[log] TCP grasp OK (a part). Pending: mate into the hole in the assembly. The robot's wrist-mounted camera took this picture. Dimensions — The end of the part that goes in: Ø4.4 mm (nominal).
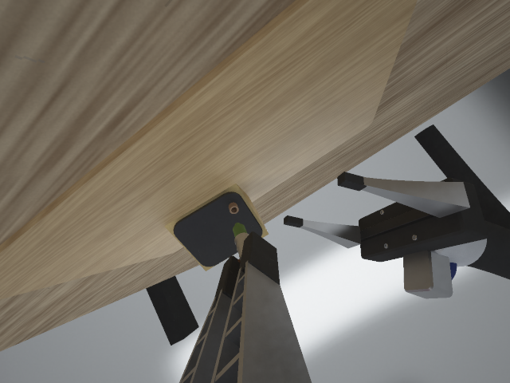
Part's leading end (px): (237, 225)
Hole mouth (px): (234, 210)
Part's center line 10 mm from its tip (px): (240, 233)
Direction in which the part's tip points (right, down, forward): [-0.24, -0.43, 0.87]
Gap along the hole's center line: 1.8 cm
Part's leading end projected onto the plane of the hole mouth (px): (233, 211)
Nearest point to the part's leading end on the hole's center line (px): (238, 223)
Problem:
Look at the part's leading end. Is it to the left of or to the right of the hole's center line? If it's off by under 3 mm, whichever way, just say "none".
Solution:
none
